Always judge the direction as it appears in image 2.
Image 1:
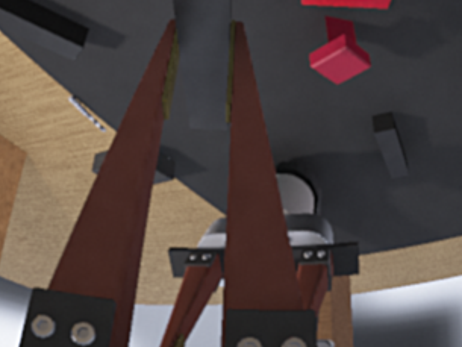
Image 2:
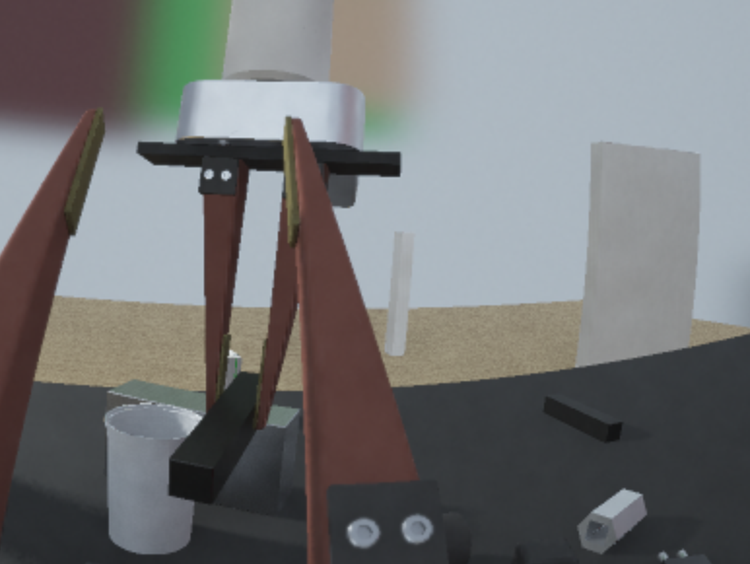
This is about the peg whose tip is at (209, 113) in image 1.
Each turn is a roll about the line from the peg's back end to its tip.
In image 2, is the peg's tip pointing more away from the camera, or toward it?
toward

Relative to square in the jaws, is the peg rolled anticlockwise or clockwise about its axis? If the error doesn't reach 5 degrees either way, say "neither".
neither
